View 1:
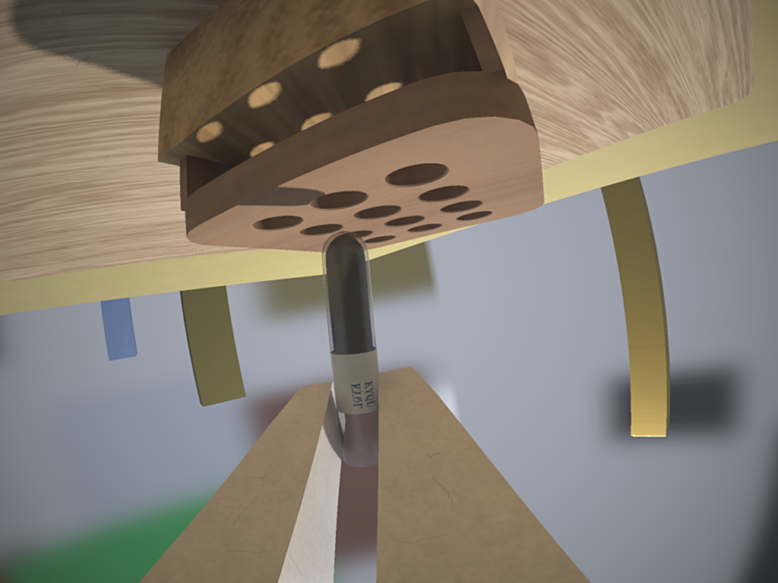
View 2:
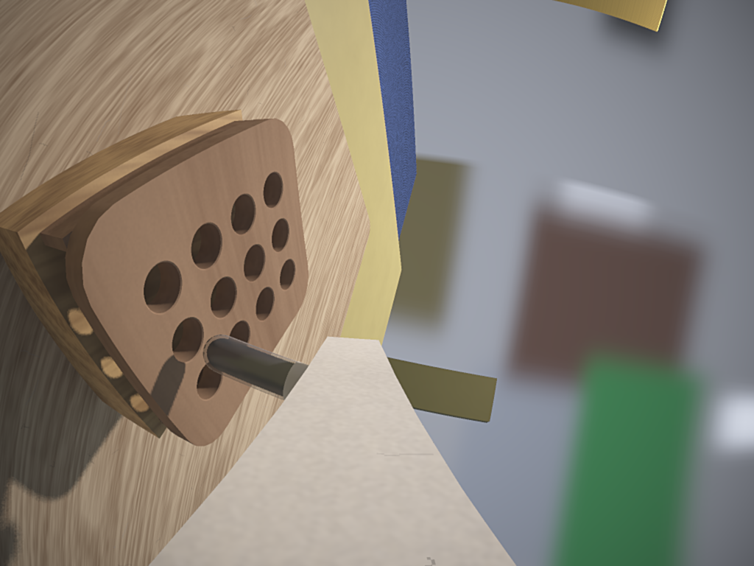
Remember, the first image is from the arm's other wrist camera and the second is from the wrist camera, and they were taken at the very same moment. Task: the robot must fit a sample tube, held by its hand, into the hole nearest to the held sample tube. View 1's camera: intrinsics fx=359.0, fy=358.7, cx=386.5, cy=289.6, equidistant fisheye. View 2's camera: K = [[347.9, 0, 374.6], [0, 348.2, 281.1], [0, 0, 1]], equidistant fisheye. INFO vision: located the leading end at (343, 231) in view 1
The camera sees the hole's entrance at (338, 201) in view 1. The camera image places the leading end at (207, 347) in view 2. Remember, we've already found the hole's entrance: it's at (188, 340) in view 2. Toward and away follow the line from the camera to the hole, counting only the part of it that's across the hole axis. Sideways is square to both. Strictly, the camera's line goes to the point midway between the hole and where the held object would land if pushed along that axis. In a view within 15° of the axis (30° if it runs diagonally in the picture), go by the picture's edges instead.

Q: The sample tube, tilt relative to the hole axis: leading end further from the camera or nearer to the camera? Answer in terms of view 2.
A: nearer
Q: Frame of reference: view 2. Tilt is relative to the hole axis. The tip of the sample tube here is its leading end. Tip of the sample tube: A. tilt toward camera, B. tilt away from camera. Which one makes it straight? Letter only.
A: B
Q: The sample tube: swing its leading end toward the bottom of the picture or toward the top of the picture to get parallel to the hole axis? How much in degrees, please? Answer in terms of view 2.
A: 3° down
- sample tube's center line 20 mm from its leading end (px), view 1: (352, 337)
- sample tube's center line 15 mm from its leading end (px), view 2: (261, 370)
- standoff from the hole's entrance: 0.61 cm
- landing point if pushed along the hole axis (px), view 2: (188, 340)
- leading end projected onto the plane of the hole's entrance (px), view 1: (338, 201)
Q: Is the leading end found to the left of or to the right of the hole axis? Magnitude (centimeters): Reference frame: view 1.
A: 0.00 cm
